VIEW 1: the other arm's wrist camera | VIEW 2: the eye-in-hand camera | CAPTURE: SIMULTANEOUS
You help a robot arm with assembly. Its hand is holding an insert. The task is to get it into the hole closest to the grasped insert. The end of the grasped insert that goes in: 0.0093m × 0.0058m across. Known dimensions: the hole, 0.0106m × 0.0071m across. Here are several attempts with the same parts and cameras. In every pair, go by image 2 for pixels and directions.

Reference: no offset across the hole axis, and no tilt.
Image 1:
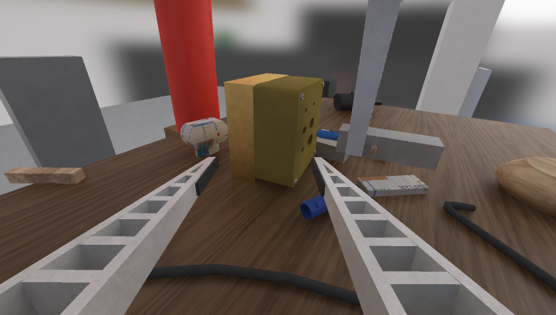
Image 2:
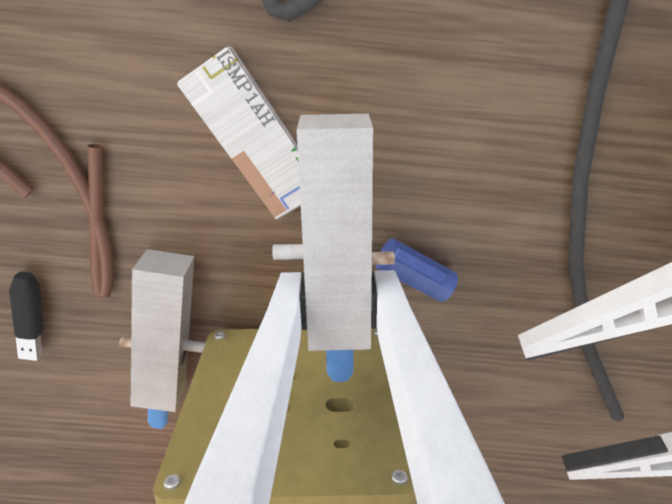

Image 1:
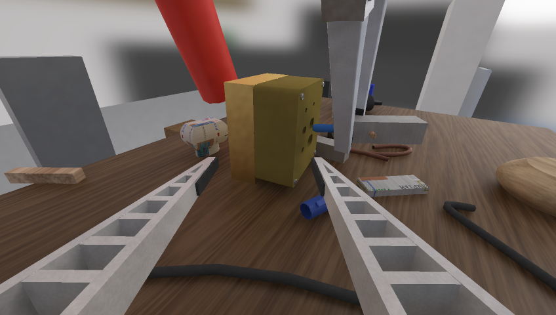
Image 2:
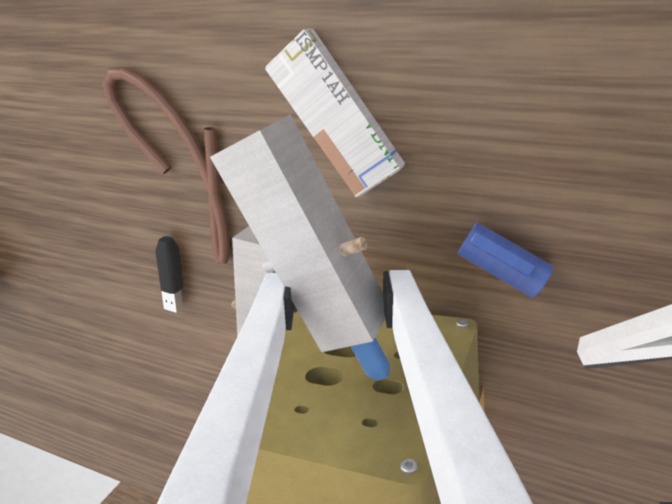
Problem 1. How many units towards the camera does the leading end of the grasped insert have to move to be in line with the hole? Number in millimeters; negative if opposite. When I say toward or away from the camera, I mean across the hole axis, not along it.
-3.4

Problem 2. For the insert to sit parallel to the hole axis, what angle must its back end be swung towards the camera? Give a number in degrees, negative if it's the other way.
7

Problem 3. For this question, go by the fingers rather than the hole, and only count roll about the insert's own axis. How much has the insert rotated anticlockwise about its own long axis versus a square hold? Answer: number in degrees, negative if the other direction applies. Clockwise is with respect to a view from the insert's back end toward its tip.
-26

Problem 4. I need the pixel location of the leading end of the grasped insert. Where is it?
(381, 375)

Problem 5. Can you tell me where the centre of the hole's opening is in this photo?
(388, 386)

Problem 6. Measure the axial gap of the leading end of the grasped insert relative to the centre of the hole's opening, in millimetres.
7.3
